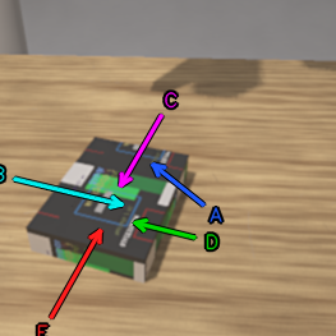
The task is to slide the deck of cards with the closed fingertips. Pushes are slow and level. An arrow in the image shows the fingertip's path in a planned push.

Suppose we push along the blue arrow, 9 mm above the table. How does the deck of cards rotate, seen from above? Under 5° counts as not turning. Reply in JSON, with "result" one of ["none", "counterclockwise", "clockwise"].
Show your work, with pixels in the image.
The push goes from (203, 204) to (153, 164).
In the image, it goes mostly left.
The center of mass is at (115, 199).
The push's line passes above the center of mass.
Pushing left, above the center of mass, turns it counterclockwise.
Answer: {"result": "counterclockwise"}
